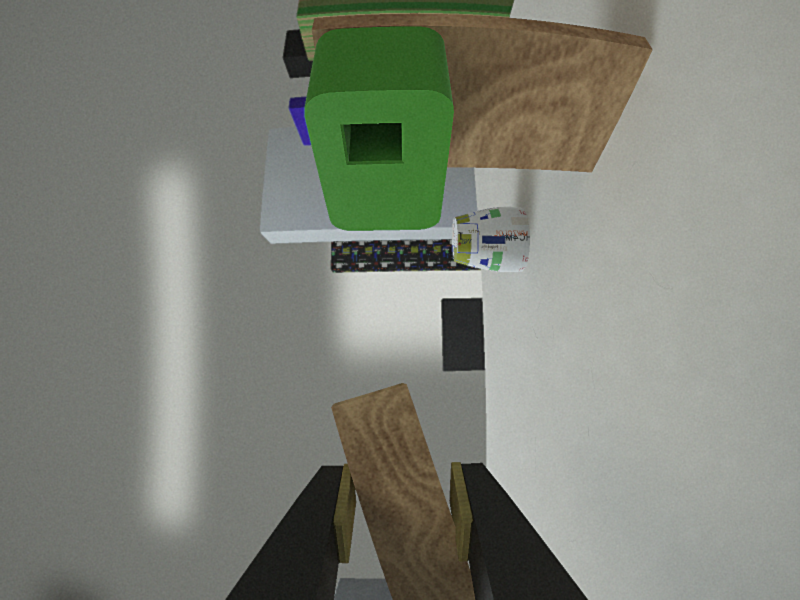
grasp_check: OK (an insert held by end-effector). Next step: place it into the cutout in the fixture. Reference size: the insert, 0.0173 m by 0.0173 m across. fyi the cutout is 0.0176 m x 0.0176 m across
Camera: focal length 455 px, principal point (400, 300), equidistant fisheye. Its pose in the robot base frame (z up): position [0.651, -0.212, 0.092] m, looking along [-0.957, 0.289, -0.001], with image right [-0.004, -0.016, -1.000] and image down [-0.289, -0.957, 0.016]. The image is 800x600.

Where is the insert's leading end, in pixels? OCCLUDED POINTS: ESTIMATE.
(370, 399)
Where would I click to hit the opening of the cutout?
(373, 144)
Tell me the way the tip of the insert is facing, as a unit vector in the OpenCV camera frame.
[-0.31, -0.88, 0.37]
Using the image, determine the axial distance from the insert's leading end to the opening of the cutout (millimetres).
78.2
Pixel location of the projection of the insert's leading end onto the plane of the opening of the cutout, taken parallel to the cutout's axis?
(373, 144)
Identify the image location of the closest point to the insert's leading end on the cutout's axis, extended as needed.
(370, 399)
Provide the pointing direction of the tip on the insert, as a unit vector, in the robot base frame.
[-0.10, 0.95, 0.29]
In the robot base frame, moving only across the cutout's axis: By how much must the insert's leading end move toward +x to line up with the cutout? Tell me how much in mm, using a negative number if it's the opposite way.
0.1
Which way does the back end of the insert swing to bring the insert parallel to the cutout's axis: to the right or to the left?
Left
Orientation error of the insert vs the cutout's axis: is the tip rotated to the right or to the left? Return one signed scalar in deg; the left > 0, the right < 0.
17
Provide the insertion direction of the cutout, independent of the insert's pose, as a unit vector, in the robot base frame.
[-0.11, 0.99, 0.00]
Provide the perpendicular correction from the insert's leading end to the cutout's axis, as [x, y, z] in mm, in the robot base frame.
[0.1, 0.0, 0.0]
